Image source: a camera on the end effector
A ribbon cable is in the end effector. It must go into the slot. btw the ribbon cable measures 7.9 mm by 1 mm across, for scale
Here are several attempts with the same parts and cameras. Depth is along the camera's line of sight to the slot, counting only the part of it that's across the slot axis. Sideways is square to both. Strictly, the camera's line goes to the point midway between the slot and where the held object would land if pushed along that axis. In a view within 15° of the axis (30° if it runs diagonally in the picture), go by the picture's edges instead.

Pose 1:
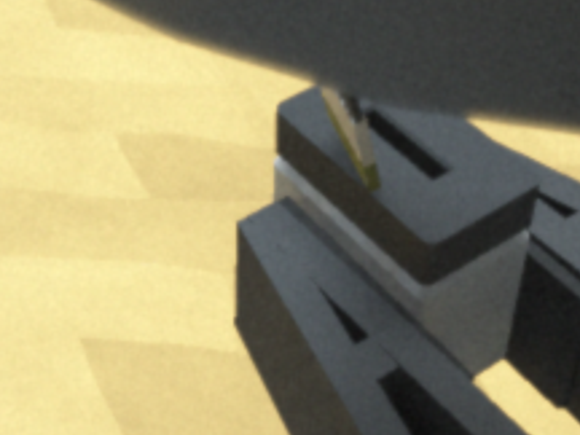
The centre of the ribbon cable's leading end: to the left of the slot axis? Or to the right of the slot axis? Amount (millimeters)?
Left, 3.7 mm
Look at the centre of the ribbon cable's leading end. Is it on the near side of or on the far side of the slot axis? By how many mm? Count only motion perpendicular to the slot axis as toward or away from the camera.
Near side, 3.1 mm
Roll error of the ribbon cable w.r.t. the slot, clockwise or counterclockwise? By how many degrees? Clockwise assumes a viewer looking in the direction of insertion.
Clockwise, 17°

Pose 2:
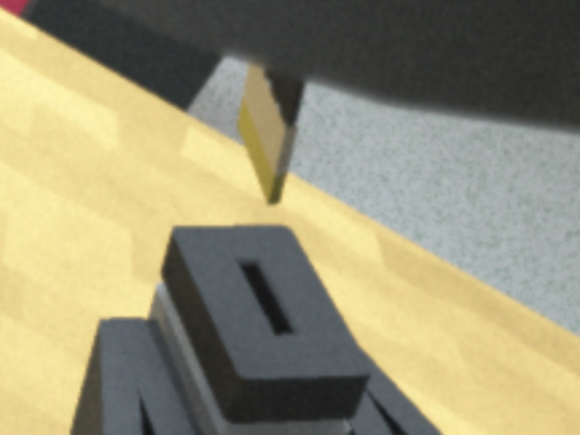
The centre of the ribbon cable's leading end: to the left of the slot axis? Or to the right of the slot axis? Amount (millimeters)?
Left, 3.9 mm
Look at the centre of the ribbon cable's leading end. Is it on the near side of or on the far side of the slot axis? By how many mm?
Near side, 2.2 mm
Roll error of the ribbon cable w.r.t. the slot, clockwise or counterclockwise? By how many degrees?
Counterclockwise, 1°

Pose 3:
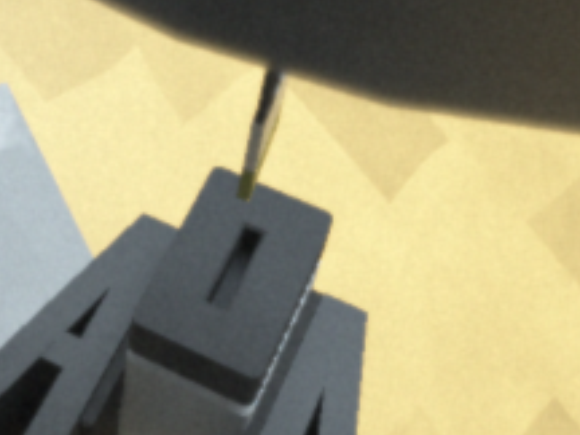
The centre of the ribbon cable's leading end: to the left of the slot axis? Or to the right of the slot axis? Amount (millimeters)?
Left, 0.1 mm
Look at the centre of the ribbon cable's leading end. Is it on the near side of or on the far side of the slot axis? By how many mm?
Far side, 0.1 mm
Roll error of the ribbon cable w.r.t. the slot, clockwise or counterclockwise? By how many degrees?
Counterclockwise, 5°

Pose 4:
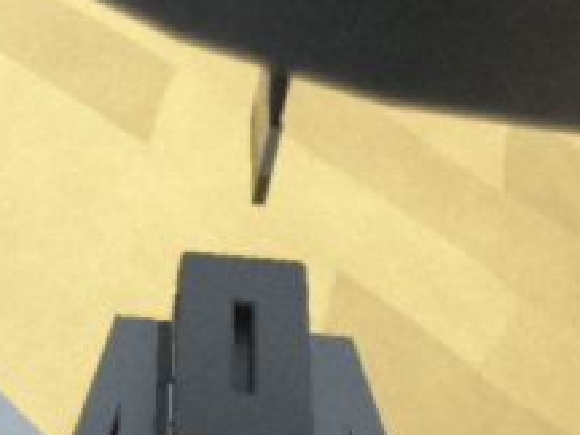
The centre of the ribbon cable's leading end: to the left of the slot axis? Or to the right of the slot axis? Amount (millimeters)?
Left, 2.2 mm
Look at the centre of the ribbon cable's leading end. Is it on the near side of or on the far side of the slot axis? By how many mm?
Far side, 3.7 mm
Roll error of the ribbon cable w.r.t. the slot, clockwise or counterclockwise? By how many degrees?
Counterclockwise, 1°

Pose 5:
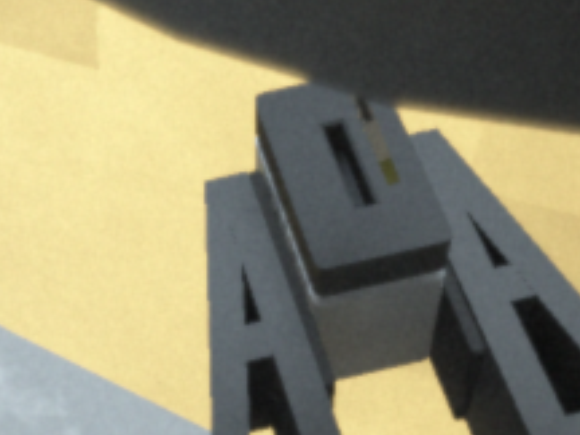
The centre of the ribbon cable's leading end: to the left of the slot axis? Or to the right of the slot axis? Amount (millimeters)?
Right, 2.1 mm
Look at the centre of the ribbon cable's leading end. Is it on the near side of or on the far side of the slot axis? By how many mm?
Near side, 4.5 mm
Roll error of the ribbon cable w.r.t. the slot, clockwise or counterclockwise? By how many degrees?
0°

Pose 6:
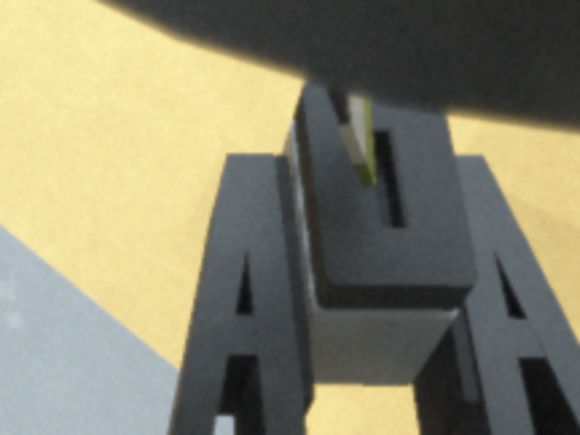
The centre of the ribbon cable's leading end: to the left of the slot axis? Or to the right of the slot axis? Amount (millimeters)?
Left, 2.5 mm
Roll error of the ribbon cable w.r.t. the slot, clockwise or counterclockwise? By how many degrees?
Clockwise, 5°

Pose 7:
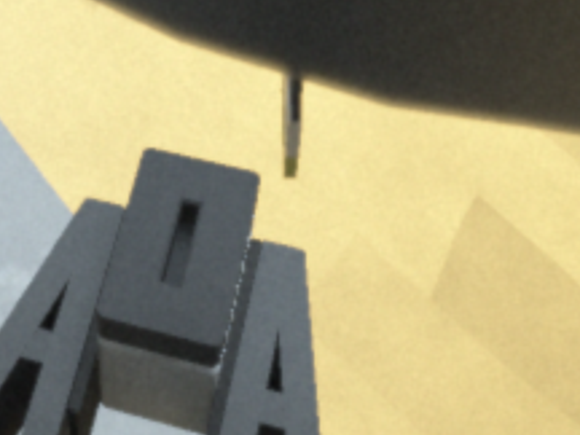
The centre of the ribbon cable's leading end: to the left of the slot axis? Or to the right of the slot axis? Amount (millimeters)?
Right, 8.1 mm
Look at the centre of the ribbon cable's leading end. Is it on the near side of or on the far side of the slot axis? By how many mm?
Near side, 0.3 mm
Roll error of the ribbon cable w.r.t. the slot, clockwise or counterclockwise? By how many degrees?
Counterclockwise, 12°

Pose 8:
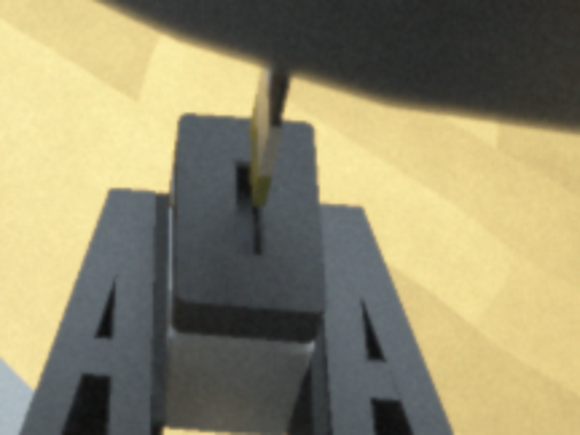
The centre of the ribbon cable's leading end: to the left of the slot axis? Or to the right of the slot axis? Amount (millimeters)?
0.0 mm
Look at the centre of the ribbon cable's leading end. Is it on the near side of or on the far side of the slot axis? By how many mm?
0.0 mm
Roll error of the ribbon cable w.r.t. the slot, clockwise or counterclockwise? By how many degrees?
0°
